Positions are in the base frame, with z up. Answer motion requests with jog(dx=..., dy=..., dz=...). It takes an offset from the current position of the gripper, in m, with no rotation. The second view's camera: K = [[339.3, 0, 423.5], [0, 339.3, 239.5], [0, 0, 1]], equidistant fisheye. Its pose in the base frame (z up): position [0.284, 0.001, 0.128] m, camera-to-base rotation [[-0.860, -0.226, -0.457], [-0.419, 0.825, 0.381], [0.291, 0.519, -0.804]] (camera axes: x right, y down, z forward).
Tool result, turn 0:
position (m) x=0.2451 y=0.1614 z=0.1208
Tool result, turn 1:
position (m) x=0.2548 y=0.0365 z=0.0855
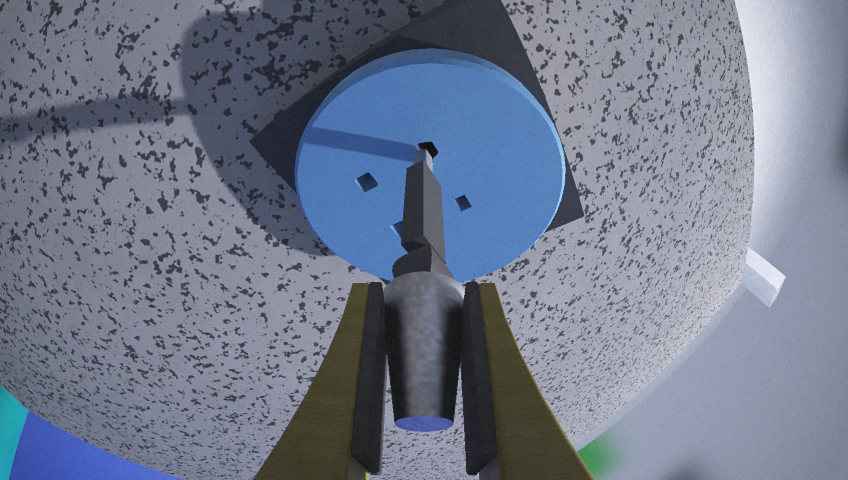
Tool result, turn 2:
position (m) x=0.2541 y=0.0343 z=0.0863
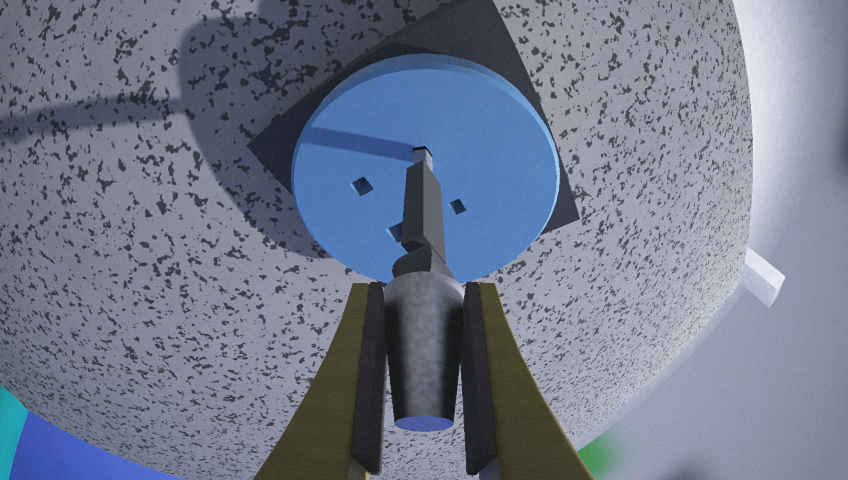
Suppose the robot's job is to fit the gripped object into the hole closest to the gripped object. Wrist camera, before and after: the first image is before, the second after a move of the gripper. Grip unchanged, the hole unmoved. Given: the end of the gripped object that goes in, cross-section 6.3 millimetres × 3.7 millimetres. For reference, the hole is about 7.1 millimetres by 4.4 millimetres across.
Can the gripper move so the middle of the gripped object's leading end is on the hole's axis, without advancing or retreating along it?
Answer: jog(dx=0.0003, dy=0.0000, dz=0.0000)

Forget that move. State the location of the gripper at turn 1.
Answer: x=0.2548 y=0.0365 z=0.0855

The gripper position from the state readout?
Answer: x=0.2541 y=0.0343 z=0.0863
